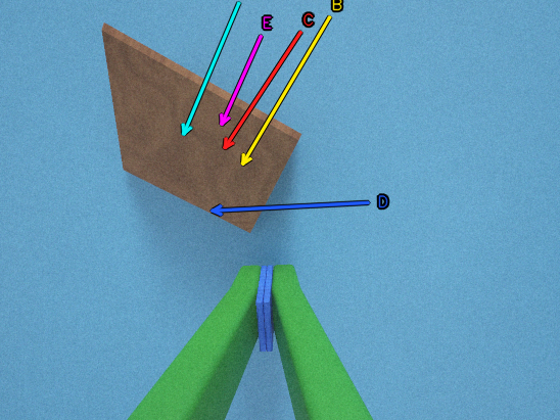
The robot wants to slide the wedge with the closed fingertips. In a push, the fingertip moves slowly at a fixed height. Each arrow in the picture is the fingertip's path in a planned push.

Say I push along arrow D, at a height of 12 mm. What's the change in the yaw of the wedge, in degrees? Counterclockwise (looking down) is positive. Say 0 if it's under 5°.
-44
